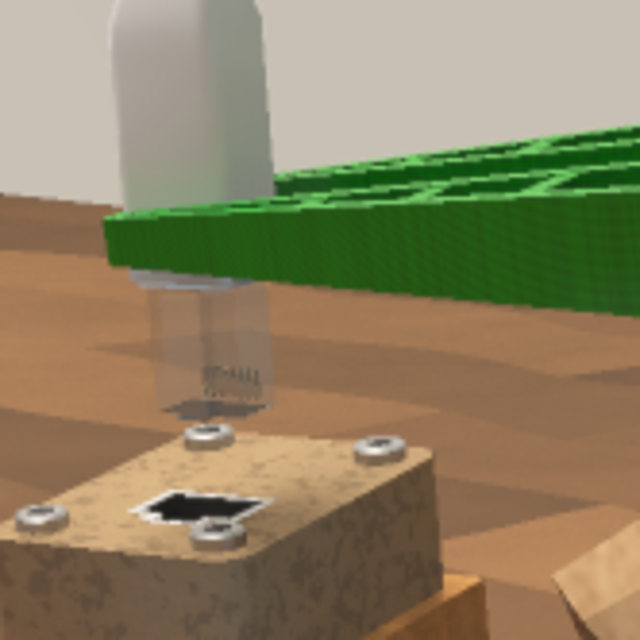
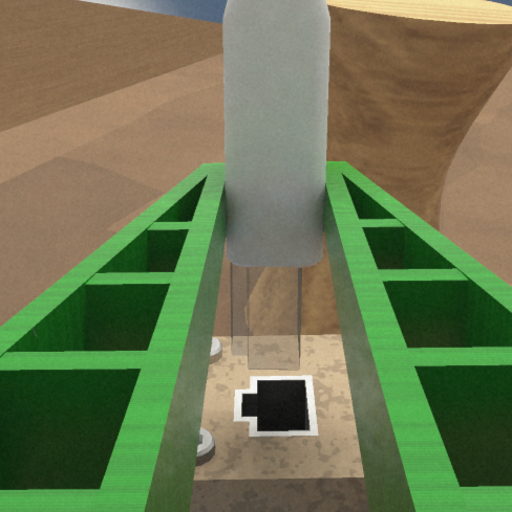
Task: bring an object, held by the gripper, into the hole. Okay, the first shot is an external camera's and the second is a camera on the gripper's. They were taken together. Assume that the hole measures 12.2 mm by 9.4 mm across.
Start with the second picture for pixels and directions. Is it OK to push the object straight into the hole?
No. Move the object 0.0011 m right and 0.0041 m away from the camera. Then push it straight in.
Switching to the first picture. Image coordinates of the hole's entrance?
(201, 506)
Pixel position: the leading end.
(216, 409)
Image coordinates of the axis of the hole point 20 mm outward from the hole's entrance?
(184, 336)
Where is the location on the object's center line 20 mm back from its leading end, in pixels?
(201, 234)
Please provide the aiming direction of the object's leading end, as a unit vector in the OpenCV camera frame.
[0.11, 0.98, 0.18]
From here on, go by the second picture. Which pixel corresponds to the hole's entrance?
(282, 404)
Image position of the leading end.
(273, 346)
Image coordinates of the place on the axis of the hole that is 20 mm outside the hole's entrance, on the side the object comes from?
(280, 278)
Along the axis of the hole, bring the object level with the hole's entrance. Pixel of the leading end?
(274, 422)
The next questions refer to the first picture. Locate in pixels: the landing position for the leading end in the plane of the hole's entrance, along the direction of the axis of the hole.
(226, 512)
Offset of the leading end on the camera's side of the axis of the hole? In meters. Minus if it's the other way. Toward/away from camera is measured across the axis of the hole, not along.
0.0033
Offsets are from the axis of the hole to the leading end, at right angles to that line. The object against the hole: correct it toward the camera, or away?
away
